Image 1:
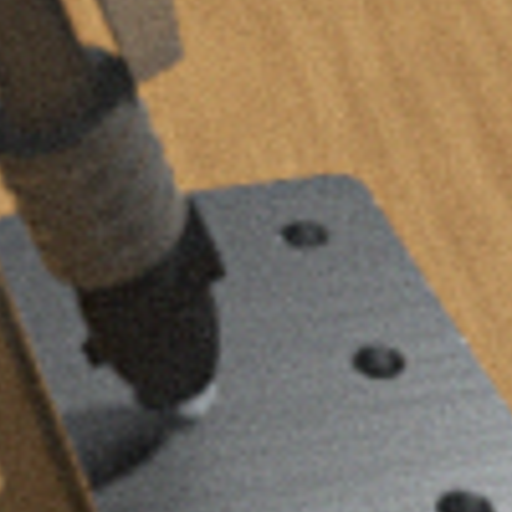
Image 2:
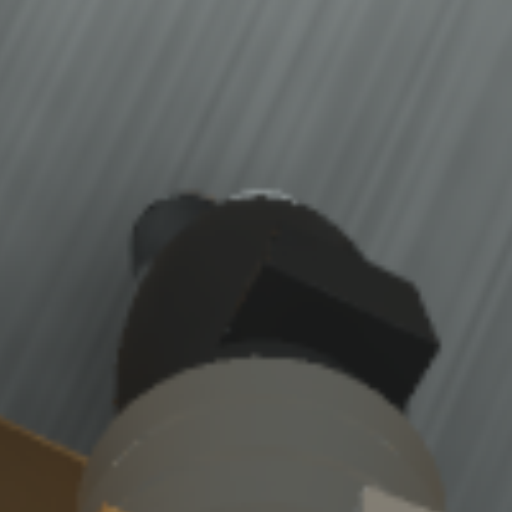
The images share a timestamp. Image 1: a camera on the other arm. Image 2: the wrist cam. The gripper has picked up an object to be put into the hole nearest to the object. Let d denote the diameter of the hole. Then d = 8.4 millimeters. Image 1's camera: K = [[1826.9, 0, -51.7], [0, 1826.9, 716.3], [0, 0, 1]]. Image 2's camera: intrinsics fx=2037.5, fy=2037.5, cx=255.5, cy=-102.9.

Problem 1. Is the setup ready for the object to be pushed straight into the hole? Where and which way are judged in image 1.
No. Tilt the object's rear end 21° to the right and 13° further from the camera, pivoting on its tip. Move the object 4.6 mm to the left and 2.8 mm further from the camera. Then guide it straight in.
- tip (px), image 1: [190, 398]
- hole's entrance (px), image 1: [160, 392]
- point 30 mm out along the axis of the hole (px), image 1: [179, 229]
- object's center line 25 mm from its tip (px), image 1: [140, 290]
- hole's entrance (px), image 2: [187, 251]
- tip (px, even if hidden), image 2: [260, 236]
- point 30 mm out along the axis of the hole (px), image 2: [239, 272]
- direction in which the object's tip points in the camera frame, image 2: [0.00, -0.27, 0.96]
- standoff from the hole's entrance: 1.7 mm
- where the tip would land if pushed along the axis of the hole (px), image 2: [257, 235]
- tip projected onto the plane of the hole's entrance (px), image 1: [188, 407]
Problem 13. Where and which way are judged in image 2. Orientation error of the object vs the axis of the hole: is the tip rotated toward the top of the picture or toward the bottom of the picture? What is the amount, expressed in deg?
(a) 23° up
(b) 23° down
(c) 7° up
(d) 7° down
a
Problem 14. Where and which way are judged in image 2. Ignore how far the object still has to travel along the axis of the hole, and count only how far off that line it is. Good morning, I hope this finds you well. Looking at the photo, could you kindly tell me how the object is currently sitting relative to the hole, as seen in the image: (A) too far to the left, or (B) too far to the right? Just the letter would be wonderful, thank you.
B
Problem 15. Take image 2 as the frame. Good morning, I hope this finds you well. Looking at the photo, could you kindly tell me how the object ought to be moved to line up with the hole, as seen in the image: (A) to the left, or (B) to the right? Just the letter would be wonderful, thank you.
A
